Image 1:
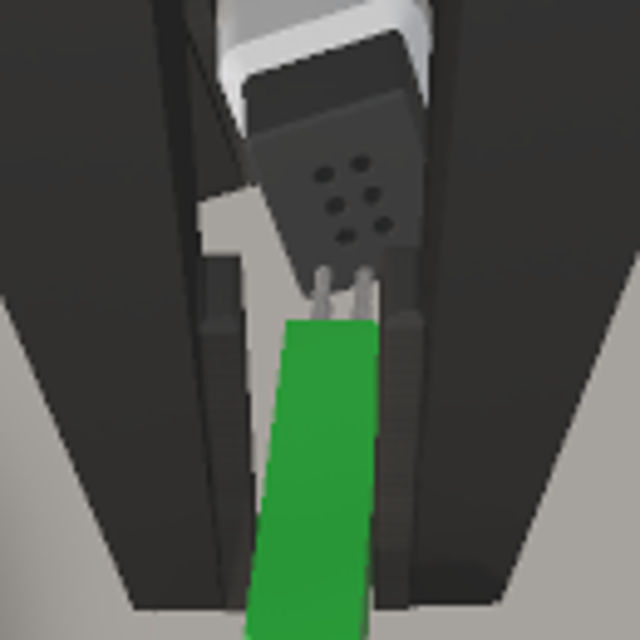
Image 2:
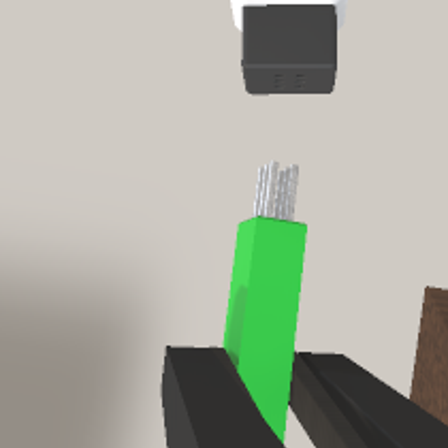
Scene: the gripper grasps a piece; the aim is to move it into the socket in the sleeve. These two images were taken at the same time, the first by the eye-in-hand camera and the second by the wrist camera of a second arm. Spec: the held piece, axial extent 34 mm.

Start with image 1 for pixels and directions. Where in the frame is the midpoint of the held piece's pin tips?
(344, 305)

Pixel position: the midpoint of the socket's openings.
(354, 201)

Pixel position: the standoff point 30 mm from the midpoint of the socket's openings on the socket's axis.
(382, 500)

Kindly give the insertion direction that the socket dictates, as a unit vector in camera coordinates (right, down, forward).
[0.01, -0.72, 0.69]

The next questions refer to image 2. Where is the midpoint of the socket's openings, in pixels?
(289, 81)

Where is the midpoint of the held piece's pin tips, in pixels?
(278, 166)

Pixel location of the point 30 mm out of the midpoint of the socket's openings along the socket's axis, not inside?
(290, 337)

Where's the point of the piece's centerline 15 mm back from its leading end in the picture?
(263, 294)

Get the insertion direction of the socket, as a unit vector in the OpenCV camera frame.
[0.01, -0.95, 0.30]

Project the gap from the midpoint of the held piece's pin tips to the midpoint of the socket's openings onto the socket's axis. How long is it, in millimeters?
10.4 mm

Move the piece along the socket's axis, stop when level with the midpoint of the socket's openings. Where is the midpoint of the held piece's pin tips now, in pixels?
(278, 82)

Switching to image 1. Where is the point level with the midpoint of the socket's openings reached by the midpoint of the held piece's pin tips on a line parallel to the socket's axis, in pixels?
(336, 211)

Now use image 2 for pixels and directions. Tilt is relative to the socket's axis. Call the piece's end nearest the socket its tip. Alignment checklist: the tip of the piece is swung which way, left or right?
right

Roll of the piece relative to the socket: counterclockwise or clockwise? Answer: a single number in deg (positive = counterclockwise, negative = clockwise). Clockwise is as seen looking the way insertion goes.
-17

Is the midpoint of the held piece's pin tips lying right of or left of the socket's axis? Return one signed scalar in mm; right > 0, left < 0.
-1.3

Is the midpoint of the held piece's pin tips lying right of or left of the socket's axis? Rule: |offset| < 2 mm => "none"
none

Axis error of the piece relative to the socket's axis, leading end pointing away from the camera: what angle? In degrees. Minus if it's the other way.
+1

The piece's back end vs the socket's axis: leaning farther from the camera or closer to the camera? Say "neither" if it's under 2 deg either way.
neither

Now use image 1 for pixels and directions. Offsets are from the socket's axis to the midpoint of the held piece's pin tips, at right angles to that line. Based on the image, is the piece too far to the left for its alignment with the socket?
Yes

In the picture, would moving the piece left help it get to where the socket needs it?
No
